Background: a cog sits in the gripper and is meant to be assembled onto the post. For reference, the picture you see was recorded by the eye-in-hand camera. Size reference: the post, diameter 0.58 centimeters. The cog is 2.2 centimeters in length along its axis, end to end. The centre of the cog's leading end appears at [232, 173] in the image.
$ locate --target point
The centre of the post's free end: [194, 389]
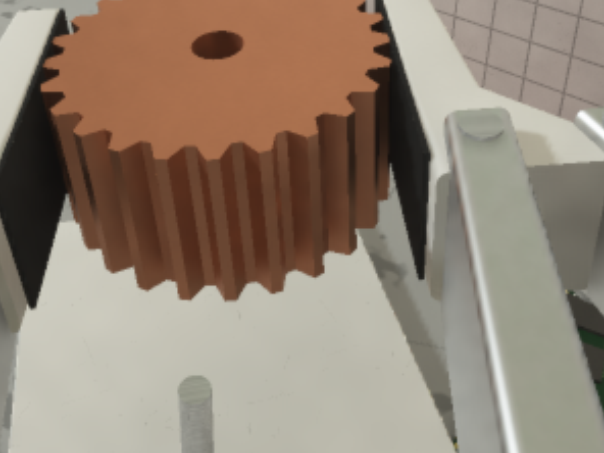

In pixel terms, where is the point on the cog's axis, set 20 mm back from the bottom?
[219, 57]

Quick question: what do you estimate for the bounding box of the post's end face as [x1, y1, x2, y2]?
[177, 375, 211, 404]

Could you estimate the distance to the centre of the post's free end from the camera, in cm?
15.3 cm

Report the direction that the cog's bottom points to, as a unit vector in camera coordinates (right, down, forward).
[0.05, 0.86, 0.51]

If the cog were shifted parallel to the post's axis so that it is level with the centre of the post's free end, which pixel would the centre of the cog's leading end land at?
[236, 399]

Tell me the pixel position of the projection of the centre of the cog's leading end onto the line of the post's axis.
[183, 165]

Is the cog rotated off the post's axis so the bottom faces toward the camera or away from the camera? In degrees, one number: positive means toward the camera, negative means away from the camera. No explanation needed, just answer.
-3.6

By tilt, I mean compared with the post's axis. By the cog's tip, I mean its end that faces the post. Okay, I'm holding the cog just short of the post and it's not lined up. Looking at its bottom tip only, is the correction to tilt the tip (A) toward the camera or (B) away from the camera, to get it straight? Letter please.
A

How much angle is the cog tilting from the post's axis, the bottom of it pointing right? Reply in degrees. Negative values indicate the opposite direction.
4.4

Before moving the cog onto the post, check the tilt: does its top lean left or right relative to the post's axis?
left

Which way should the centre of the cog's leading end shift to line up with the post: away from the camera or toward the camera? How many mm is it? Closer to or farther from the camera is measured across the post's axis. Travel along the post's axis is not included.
away, 2.6 mm

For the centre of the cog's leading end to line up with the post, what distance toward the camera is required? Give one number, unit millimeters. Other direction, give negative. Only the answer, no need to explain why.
-2.6

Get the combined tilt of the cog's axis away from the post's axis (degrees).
5.6°
